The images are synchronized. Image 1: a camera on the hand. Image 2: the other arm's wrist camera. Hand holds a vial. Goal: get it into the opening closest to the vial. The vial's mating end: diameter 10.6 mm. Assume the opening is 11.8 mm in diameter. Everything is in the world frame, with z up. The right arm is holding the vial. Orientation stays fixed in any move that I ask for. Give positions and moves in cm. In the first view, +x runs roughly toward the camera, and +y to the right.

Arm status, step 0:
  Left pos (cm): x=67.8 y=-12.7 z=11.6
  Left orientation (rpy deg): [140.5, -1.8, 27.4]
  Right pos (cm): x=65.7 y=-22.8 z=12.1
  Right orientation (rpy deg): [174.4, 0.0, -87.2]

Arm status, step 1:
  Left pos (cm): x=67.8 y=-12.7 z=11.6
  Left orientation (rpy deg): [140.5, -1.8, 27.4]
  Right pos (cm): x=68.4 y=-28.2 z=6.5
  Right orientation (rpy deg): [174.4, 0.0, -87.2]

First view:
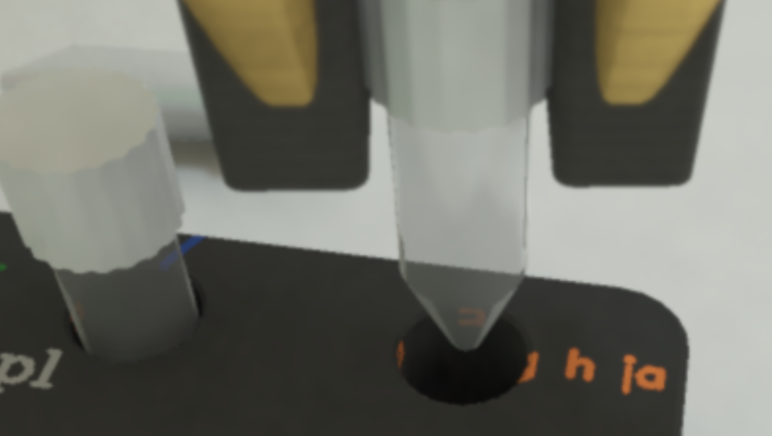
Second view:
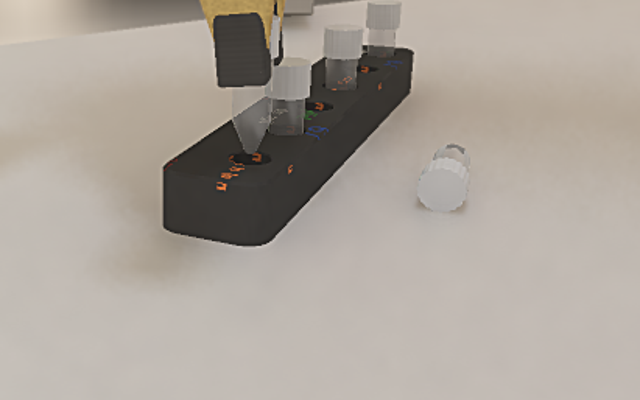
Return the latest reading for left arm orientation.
[140.5, -1.8, 27.4]
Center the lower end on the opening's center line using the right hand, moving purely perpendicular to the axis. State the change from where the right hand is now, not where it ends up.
x=0.0 y=0.0 z=0.0
